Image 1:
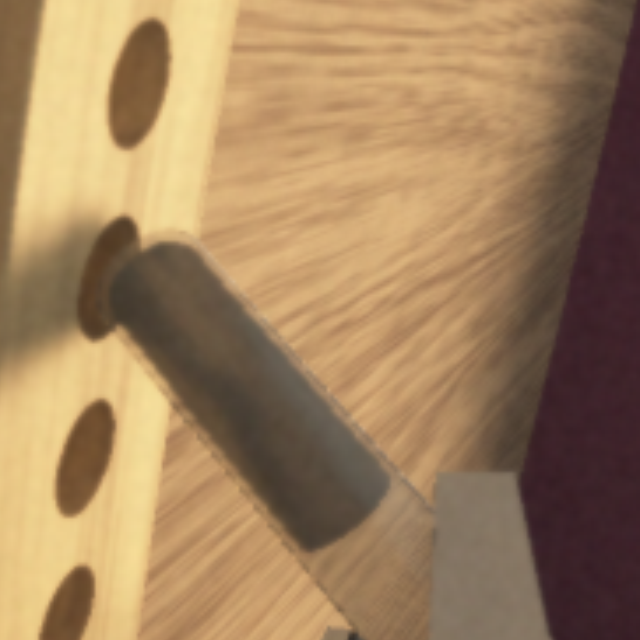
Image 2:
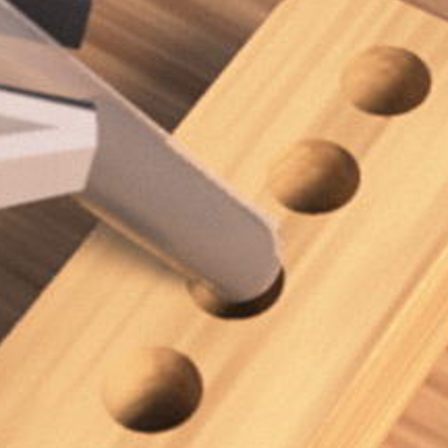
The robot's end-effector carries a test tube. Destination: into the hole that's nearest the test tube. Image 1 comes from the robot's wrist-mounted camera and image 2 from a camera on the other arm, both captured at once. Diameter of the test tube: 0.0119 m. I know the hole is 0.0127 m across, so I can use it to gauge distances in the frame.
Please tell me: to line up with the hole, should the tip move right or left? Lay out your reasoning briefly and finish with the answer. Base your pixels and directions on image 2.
Tip at (247, 260), hole at (235, 279)
Gap along the axis ≈ 3.0 mm
Pushed straight in, it lands at (248, 275)
Its miss has a component of 13.0 px right
Scale that way ≈ 7.79 px/mm
Offset = 13.0 / 7.79 = 1.7 mm
Answer: Left
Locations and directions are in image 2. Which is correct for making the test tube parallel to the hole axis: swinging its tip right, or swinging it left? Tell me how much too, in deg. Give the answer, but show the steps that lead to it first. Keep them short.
Tip at (247, 260)
30 mm back along its center line: (96, 147)
If it were straight, that would be at (237, 84)
The difference has a component of 145.8 px left
At about 9.37 px/mm, that's 145.8 / 9.37 = 15.6 mm
Its rear end leans asin(15.6 / 30) = 31° that way, so its tip points right
Answer: Left, 31°
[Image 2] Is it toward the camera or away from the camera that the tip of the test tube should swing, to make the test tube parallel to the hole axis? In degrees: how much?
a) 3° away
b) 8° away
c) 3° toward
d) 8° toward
d
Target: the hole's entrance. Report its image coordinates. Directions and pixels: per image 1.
(110, 279)
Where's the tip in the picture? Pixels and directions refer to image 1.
(144, 271)
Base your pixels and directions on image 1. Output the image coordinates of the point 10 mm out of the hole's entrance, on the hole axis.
(203, 305)
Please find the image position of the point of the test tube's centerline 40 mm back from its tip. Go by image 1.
(404, 581)
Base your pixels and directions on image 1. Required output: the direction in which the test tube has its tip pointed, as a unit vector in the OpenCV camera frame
[-0.62, -0.67, 0.41]
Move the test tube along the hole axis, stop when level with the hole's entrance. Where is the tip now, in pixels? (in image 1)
(117, 263)
